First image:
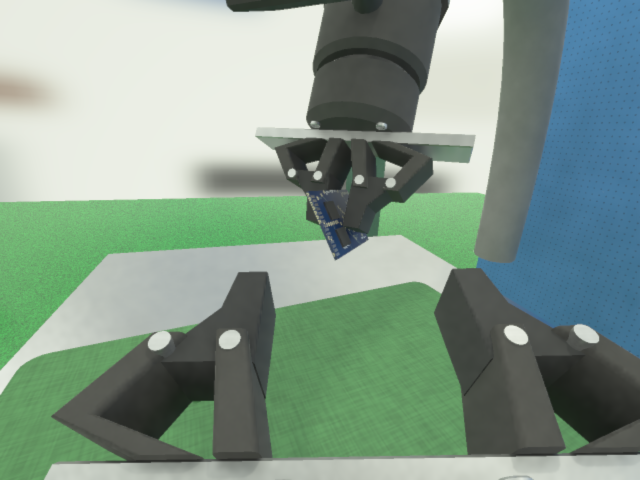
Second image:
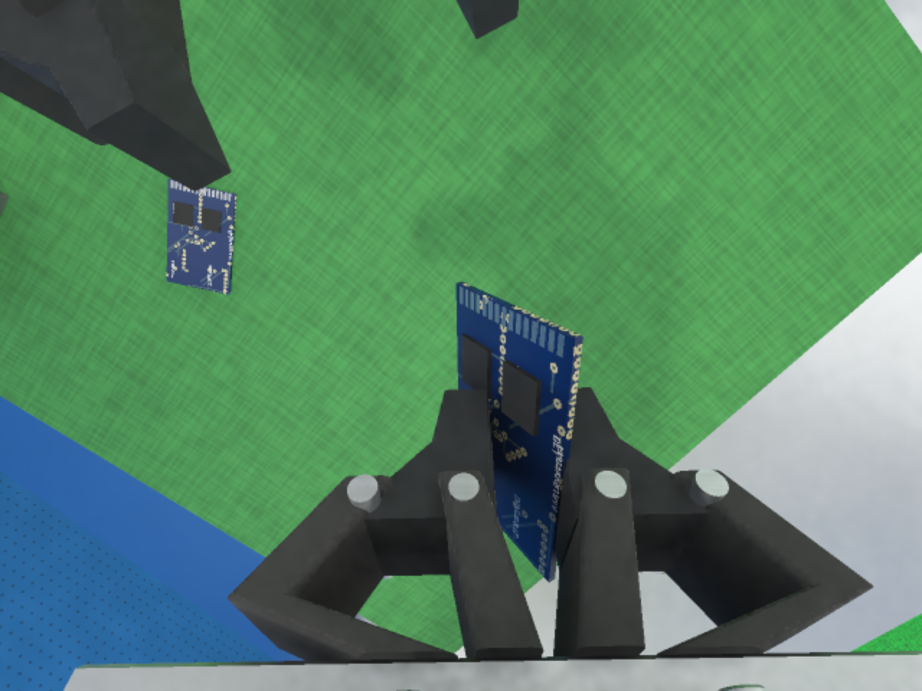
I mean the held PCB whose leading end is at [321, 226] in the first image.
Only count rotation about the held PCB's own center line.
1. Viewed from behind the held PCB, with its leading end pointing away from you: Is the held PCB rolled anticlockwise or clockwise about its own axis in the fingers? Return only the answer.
Clockwise
